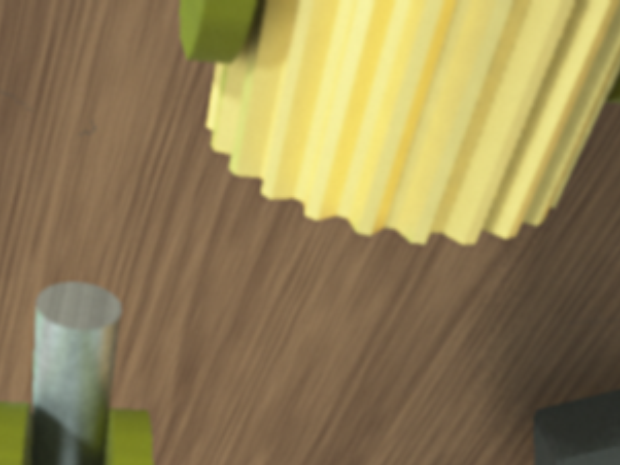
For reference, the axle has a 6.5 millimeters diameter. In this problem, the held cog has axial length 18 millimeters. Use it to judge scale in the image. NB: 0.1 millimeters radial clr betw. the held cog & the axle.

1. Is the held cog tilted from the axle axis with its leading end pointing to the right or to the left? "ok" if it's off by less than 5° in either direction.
ok
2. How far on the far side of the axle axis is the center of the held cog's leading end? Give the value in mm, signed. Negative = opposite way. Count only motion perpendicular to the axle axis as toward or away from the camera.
11
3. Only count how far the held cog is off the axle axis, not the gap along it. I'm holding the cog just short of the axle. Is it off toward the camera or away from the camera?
It's off away from the camera.
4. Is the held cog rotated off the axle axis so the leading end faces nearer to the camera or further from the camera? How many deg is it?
Further, 2.0°
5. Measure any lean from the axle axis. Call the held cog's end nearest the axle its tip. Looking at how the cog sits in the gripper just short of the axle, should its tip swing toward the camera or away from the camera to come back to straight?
Its tip should swing 2.0° toward the camera.
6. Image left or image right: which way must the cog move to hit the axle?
Image left
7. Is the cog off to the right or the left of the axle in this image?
The right
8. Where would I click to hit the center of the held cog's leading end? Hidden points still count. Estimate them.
(381, 148)
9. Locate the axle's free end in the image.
(79, 305)
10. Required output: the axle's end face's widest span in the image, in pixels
85 px
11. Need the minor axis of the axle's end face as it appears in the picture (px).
47 px
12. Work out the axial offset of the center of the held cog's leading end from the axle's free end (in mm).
12 mm
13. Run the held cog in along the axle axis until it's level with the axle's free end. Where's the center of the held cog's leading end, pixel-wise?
(339, 284)
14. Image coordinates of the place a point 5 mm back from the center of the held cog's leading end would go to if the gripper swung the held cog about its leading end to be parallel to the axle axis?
(402, 80)
